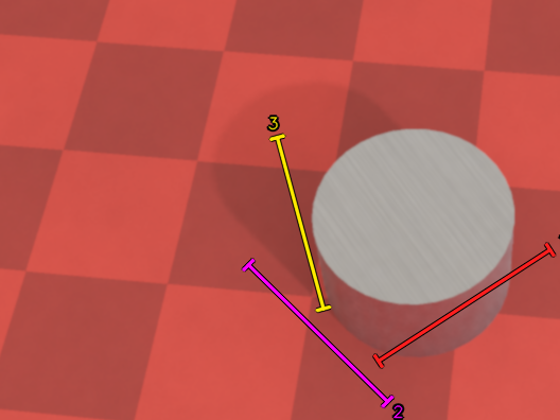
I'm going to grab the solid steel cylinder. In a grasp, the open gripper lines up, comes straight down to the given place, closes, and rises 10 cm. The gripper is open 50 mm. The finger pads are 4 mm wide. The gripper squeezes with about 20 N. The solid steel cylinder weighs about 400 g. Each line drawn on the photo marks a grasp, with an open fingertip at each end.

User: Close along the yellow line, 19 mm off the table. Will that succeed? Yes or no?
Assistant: No
